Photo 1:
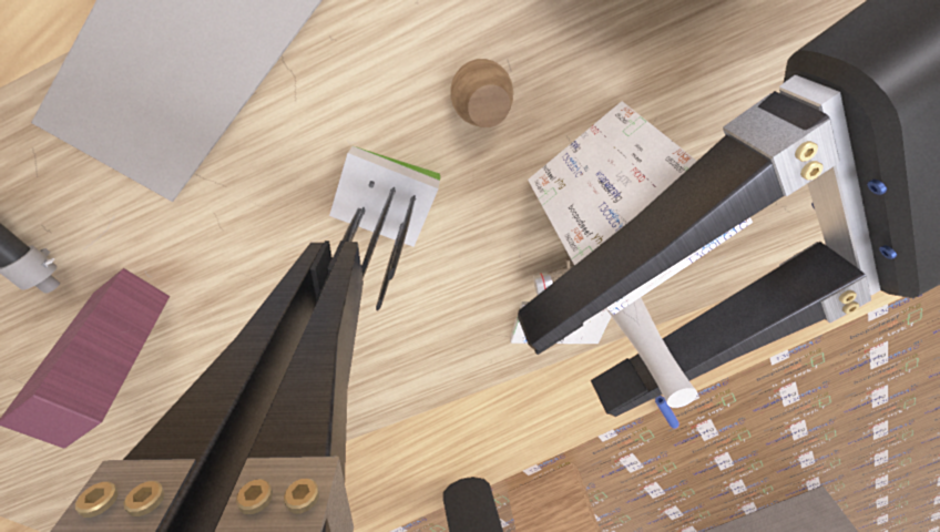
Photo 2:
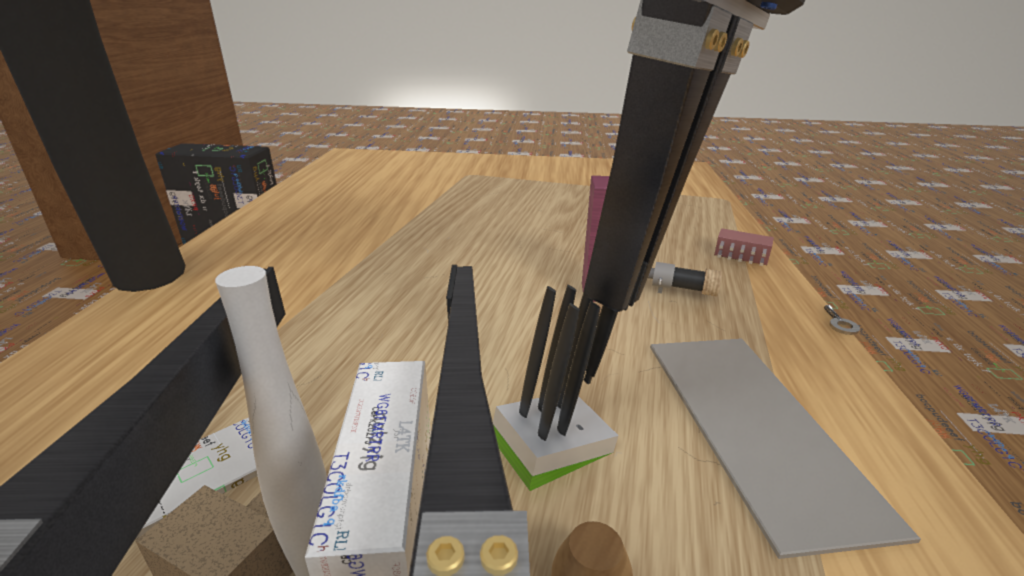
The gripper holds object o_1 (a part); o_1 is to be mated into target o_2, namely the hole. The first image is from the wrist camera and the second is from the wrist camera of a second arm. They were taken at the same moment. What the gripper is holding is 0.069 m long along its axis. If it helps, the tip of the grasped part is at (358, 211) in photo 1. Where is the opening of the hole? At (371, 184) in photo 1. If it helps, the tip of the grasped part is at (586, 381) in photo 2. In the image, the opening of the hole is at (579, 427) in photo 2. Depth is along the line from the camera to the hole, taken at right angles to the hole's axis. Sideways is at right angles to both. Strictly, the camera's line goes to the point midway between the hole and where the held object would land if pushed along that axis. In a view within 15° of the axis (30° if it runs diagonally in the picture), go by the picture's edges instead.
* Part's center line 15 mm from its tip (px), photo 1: (352, 226)
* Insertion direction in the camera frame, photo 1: [0.03, -0.54, 0.84]
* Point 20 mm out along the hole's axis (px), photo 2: (589, 391)
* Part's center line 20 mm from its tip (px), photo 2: (598, 345)
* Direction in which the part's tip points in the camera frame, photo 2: [-0.19, 0.87, 0.45]
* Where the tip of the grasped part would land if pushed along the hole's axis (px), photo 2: (575, 422)
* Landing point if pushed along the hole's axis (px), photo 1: (369, 190)

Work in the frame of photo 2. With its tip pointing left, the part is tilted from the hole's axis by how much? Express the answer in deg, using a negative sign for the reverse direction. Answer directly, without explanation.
1.7

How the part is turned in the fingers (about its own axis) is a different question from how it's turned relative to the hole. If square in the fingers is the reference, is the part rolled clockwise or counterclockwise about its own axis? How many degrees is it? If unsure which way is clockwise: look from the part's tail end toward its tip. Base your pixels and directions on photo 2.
Can't tell exactly from this view: probably between 47.0° clockwise and 9.0° clockwise. A closer look or another angle would help.

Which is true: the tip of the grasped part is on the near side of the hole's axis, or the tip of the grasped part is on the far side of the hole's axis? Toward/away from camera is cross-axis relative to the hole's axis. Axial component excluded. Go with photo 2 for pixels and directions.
Far side

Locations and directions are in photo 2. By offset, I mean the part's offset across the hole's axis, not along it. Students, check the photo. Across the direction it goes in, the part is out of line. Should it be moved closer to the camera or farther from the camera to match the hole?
Closer

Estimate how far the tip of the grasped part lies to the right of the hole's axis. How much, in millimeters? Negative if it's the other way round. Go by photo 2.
-2.4

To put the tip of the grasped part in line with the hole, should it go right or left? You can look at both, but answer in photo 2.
Right

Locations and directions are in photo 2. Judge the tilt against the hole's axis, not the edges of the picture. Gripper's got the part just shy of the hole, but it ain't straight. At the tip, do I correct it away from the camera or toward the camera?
Toward

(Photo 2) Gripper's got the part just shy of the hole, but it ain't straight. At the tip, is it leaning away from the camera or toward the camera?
Away

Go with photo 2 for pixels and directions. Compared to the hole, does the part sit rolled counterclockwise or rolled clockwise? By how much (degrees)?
Can't tell exactly from this view: somewhere between 22.0° clockwise and 15.0° counterclockwise. I'd look again from closer, or from another side.

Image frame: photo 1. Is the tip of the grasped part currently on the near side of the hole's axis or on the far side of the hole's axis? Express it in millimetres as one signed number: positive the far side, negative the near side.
3.5

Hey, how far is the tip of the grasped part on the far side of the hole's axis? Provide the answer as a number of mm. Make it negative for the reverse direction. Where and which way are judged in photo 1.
3.5

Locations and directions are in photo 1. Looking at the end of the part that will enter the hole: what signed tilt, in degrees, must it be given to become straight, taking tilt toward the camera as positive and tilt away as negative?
3.8°
